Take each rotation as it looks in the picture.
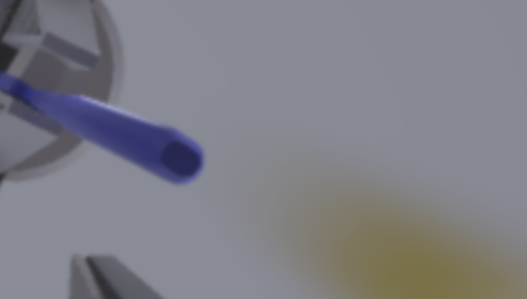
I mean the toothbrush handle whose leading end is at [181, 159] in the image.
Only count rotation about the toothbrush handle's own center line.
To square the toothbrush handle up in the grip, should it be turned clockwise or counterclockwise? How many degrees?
counterclockwise, 6°
